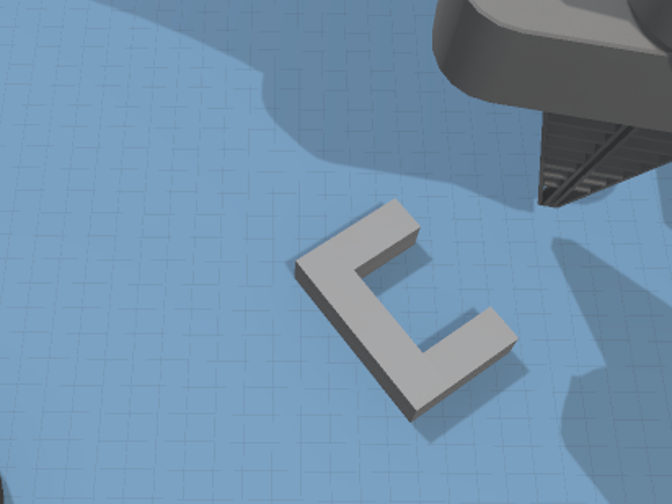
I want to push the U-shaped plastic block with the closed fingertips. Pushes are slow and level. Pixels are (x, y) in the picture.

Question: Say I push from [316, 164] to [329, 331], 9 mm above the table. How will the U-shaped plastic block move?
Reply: It slides, and turns counterclockwise by about 30° (seen from above).
